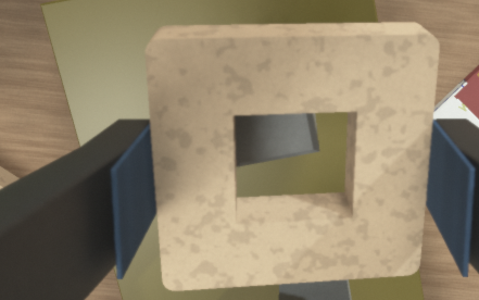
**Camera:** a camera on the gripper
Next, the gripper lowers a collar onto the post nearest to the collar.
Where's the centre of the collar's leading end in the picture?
(291, 146)
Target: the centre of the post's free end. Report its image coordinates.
(269, 121)
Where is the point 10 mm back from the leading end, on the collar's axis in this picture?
(295, 168)
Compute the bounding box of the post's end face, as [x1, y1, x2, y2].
[224, 78, 313, 163]
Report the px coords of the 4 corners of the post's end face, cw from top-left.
(224, 92), (299, 78), (313, 149), (240, 163)
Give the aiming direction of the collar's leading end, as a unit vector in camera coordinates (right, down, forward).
[-0.10, -0.28, 0.95]
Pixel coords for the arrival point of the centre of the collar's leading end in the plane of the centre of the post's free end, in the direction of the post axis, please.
(291, 137)
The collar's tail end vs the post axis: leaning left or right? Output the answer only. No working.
right
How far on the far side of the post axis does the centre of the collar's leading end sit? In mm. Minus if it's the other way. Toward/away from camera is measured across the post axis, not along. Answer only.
+3.8
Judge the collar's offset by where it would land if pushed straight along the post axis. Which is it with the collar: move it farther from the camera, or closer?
Move it closer to the camera, 3.8 mm.
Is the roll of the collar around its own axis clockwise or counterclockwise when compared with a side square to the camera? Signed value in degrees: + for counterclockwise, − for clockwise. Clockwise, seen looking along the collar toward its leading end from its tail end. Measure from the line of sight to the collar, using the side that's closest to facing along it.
-9
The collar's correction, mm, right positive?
-5.9 mm
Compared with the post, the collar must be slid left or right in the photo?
Left
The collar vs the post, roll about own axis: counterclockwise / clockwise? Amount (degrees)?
clockwise, 11°
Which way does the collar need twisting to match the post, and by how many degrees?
Counterclockwise, 11°
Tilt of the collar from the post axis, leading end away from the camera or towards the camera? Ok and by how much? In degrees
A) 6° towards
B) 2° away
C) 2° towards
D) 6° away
A
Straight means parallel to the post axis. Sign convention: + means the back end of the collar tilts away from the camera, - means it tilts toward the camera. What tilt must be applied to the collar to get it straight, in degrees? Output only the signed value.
-6
